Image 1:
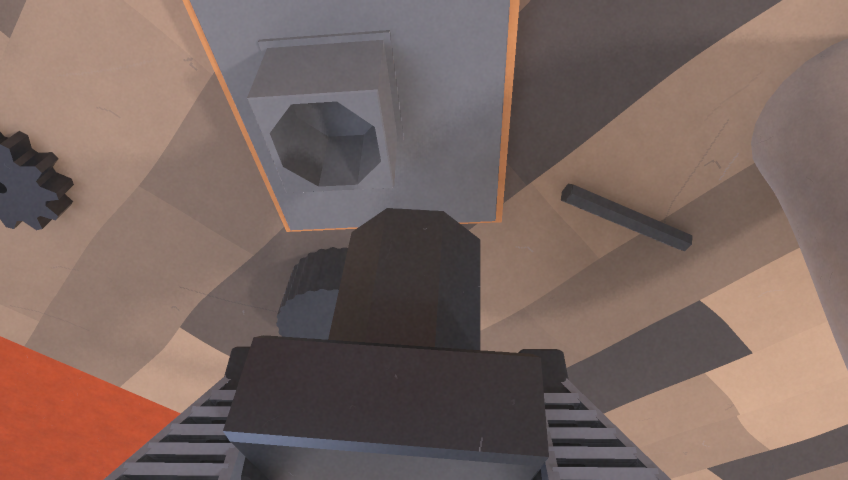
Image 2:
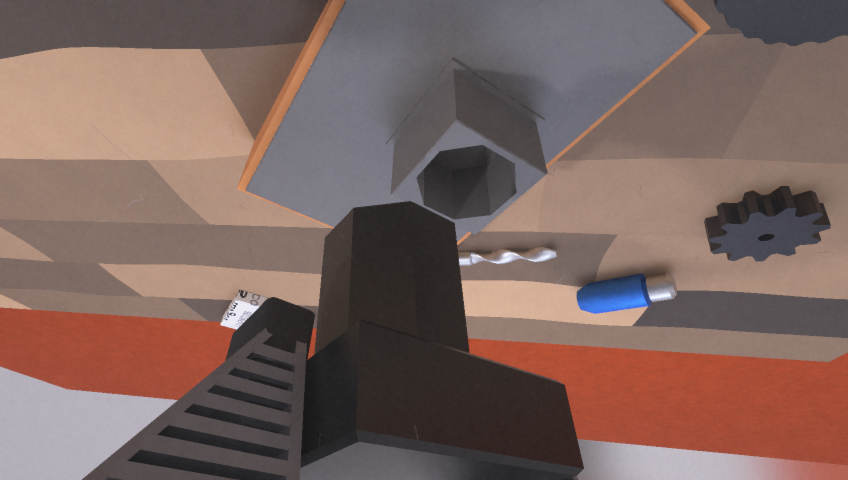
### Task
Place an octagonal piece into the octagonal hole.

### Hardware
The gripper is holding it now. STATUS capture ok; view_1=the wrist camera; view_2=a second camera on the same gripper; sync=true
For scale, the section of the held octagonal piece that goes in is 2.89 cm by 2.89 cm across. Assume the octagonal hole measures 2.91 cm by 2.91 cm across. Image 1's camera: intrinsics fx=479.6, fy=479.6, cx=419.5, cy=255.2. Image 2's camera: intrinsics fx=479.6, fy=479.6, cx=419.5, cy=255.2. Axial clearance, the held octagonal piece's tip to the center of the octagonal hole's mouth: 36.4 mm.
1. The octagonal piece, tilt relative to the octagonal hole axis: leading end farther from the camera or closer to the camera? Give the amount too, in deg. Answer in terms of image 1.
closer, 1.0°

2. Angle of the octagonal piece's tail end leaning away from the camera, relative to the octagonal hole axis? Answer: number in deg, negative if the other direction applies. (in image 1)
1.0
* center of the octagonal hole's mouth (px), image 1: (326, 147)
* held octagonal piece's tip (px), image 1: (416, 249)
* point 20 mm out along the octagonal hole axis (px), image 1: (316, 198)
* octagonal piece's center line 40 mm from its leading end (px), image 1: (398, 419)
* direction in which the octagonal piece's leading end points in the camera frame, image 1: [0.08, -0.79, 0.61]
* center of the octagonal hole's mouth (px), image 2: (467, 185)
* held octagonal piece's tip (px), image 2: (393, 243)
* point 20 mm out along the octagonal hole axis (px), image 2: (470, 235)
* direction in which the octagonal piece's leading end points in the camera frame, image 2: [-0.05, -0.81, 0.59]
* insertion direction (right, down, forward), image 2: [0.01, -0.79, 0.62]
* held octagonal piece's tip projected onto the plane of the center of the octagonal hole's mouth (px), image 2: (399, 142)
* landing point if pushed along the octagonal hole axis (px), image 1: (418, 148)

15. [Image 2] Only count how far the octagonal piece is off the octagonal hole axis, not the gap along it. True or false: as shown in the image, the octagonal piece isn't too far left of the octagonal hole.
False

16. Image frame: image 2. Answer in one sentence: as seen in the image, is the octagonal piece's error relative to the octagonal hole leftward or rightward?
Its error is leftward.

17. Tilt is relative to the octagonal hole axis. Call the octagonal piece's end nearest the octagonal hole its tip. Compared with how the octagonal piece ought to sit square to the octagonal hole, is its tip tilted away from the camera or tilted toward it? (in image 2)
Toward it

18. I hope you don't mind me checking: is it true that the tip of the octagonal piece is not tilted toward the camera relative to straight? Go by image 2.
No
